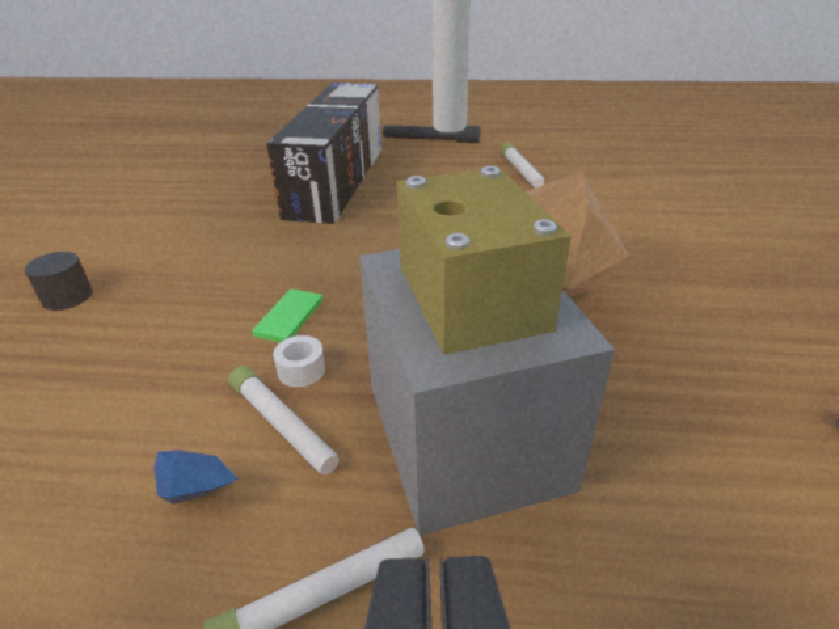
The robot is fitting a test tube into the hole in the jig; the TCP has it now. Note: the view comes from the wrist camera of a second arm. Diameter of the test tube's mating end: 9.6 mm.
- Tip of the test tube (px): (449, 127)
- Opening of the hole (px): (449, 207)
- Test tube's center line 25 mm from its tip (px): (451, 31)
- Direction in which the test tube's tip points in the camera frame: [0.02, 0.80, 0.60]
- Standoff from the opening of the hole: 24.7 mm
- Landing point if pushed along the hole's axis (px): (448, 206)
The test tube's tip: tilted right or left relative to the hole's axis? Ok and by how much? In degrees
0.0°
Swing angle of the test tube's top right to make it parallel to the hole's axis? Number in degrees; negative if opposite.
0.0
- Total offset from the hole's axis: 0.7 mm
